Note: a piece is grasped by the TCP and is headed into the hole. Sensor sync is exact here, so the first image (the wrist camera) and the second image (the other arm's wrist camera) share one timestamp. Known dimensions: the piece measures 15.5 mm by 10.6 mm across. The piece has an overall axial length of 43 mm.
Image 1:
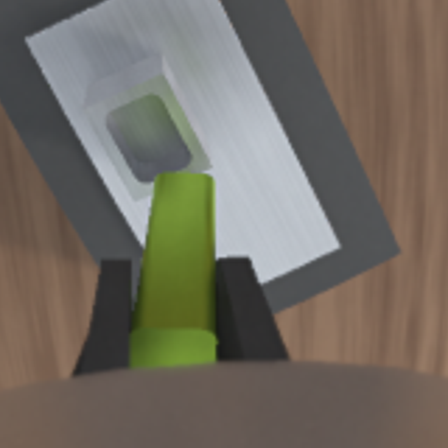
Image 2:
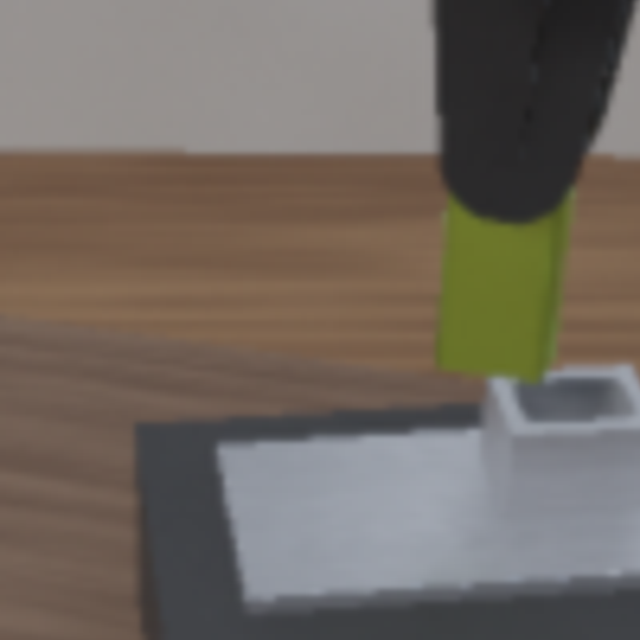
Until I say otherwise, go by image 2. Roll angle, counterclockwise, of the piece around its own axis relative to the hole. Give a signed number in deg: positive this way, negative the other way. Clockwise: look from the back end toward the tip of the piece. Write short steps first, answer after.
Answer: Across its tip, its midline runs from (440, 351) to (550, 368)
Matched to the hole, that would run from (440, 362) to (549, 357)
So it's rolled about 26° clockwise
Answer: -26

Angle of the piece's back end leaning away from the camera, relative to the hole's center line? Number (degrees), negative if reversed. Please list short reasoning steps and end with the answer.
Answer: Tip at (495, 360)
10 mm back along its center line: (501, 293)
If it were straight, that would be at (502, 296)
The difference has a component of 3.3 px away from the camera
At about 3.63 px/mm, that's 3.3 / 3.63 = 0.9 mm
Its back end leans asin(0.9 / 10) = 5° that way, so its tip points toward the camera
Answer: 5

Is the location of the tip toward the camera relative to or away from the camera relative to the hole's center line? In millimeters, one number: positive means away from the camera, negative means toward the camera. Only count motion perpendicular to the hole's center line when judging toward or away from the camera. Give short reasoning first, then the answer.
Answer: Image 2: tip at (495, 360), hole at (573, 399)
Image 1: tip at (184, 210), hole at (148, 140)
Let g be the gap along the axis, d the offset away from image 2's camera, and s the offset to the right in image 2
s ≈ -11.5 mm
In image 2 it looks 4.2 mm out along the axis: 0.85 g + 0.53 d + 0.01 s = 4.2
In image 1 it looks 5.9 mm across the axis (right is positive): -0.99 d - 0.12 s = 5.9
Solving: g = 7.9 mm, d = -4.6 mm
Answer: -4.6

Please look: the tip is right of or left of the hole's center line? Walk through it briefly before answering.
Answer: Tip at (495, 360), hole at (573, 399)
Gap along the axis ≈ 7.9 mm
Pushed straight in, it lands at (489, 408)
Its miss has a component of 82.2 px left
Scale that way ≈ 7.14 px/mm
Offset = 82.2 / 7.14 = 11.5 mm
Answer: Left
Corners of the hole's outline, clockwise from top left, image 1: (100, 115), (157, 89), (196, 162), (140, 187)
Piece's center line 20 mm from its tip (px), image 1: (179, 273)
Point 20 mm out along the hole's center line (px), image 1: (149, 187)
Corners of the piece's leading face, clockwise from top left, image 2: (450, 336), (558, 352), (542, 384), (431, 367)
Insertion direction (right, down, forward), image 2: [0.02, 0.77, 0.64]
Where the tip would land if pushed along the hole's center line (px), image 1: (181, 191)
